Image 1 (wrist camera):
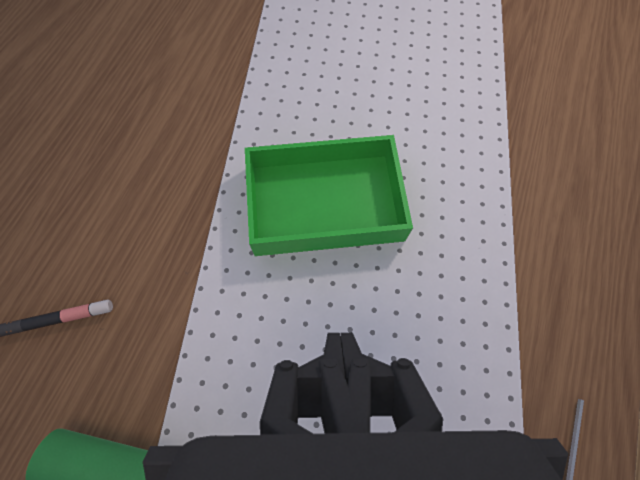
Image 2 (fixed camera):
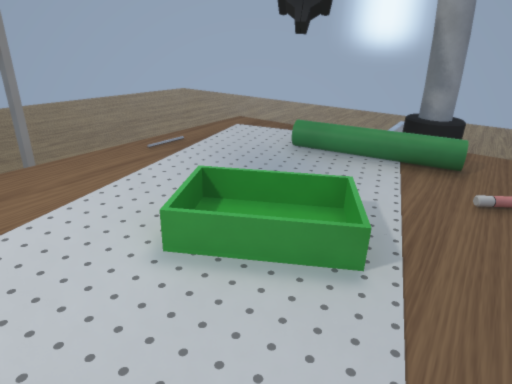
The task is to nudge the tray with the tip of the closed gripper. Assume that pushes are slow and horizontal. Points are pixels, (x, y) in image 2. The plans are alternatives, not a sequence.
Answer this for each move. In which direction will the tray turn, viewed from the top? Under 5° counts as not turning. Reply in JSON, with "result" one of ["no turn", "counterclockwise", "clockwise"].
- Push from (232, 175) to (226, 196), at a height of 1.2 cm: {"result": "counterclockwise"}
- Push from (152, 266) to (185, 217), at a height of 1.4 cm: {"result": "clockwise"}
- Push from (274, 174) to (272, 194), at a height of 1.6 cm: {"result": "no turn"}
